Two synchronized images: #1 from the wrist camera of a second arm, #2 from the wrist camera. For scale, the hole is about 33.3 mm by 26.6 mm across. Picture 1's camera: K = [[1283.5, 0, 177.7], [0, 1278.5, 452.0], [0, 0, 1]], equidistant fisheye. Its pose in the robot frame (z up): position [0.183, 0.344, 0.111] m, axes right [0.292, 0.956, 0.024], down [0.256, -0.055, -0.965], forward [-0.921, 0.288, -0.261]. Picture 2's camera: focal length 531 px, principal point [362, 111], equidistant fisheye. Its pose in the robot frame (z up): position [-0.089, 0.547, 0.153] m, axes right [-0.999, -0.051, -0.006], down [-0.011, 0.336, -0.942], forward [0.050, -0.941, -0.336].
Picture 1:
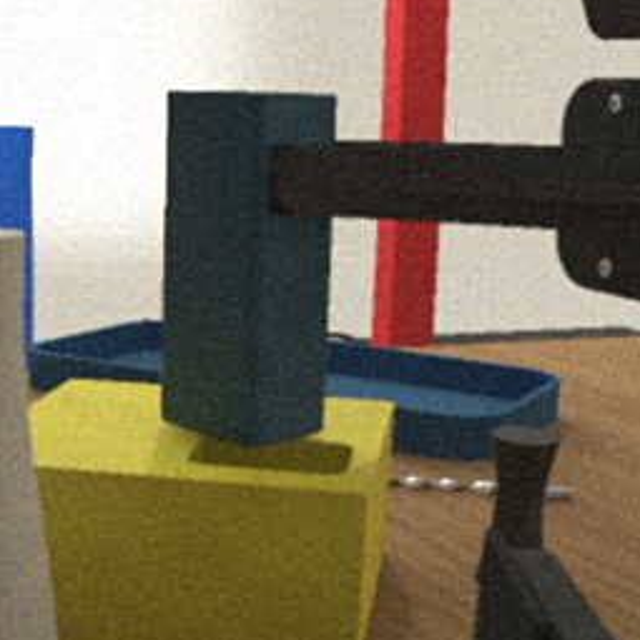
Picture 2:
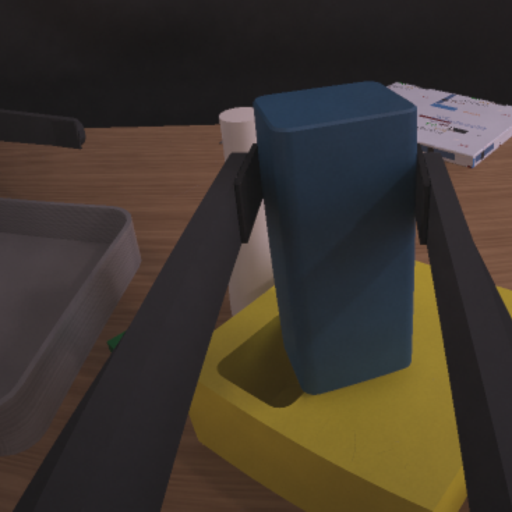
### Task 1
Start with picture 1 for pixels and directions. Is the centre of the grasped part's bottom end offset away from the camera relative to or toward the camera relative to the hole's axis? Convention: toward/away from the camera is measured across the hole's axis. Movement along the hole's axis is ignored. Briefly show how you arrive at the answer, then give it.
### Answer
Picture 1: tip at [241, 425], hole at [272, 453]
Picture 2: tip at [346, 354], hole at [283, 356]
Let g be the gap along the axis, d the offset away from picture 1's camera, and s the offset to the right in picture 1
s ≈ -7.1 mm
In picture 1 it looks 6.0 mm out along the axis: 0.97 g + 0.26 d = 6.0
In picture 2 it looks 17.5 mm across the axis (right is positive): 0.81 d - 0.59 s = 17.5
Solving: g = 1.8 mm, d = 16.4 mm
Answer: away
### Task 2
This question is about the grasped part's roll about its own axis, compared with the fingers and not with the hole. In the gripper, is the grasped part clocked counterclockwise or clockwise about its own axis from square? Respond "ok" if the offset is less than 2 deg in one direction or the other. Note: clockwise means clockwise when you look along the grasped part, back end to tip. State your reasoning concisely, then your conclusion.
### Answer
Across its tip, its midline runs from [202, 434] to [277, 417]
Square in the fingers, that would run from [191, 429] to [289, 421]
So it's rolled about 22° counterclockwise
Answer: counterclockwise
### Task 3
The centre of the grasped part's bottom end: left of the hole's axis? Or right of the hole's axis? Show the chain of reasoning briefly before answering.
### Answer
Tip at [241, 425], hole at [272, 453]
Gap along the axis ≈ 1.8 mm
Pushed straight in, it lands at [240, 433]
Its miss has a component of 32.7 px left
Scale that way ≈ 4.59 px/mm
Offset = 32.7 / 4.59 = 7.1 mm
Answer: left
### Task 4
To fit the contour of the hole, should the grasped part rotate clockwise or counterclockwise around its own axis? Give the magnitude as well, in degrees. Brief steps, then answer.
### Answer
Across its tip, its midline runs from [202, 434] to [277, 417]
Matched to the hole, that would run from [231, 439] to [250, 412]
So it's rolled about 35° clockwise
Answer: counterclockwise, 35 deg
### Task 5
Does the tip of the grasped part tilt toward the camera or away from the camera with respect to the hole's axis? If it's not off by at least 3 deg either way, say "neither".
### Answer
neither
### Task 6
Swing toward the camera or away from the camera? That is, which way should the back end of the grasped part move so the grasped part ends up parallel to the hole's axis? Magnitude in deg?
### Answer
away, 1 deg
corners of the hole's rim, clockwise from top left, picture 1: [208, 432], [356, 444], [344, 476], [182, 463]
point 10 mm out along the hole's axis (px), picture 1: [274, 407]
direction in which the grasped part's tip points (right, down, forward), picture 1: [-0.02, 0.96, 0.28]
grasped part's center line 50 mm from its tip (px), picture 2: [336, 201]
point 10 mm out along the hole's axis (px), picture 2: [280, 331]
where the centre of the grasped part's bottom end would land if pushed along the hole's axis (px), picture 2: [346, 358]
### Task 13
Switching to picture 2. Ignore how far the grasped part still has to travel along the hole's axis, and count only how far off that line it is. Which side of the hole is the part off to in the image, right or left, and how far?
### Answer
Right, 17.8 mm
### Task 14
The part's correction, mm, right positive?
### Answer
-17.8 mm
